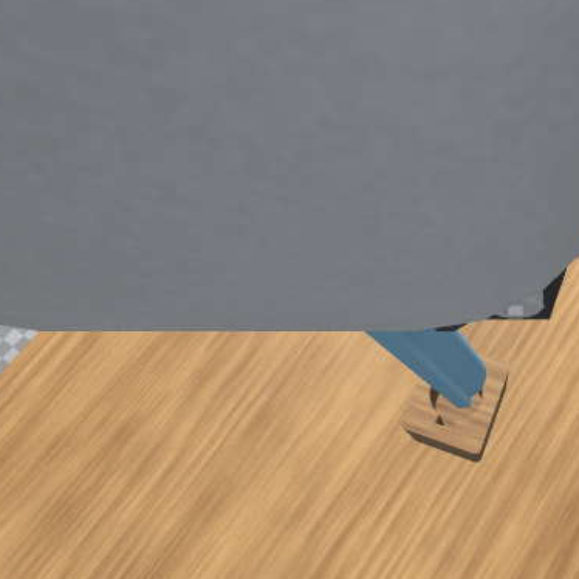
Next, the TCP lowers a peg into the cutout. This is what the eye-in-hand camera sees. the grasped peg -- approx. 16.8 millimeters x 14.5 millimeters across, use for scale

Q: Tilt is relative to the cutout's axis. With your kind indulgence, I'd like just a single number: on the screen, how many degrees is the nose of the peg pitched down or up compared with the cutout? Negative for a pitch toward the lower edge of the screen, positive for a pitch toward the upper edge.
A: -4.1°

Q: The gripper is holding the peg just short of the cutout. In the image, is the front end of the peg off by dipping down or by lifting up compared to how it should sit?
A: down

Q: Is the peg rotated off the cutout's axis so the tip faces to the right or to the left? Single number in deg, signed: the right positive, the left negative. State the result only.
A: 14.4

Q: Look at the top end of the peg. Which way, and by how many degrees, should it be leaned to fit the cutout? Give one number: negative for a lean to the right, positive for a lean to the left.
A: -14.4°

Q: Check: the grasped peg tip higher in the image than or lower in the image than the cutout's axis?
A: Higher

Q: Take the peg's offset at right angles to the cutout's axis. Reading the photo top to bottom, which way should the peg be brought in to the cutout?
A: Toward the bottom

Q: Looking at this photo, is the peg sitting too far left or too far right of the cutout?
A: It's sitting too far right.

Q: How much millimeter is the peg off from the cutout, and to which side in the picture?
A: 2 mm to the right

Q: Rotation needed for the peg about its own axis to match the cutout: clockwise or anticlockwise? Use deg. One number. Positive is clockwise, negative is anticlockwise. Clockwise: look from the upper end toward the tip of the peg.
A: 25.7

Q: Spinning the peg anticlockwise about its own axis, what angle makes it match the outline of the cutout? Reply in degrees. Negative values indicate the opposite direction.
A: -25.7
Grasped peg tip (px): (462, 375)
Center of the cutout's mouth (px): (456, 394)
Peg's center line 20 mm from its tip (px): (439, 352)
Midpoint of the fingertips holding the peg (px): (394, 322)
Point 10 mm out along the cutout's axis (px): (454, 387)
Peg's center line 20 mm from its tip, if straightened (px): (458, 357)
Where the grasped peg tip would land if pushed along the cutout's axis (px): (463, 383)
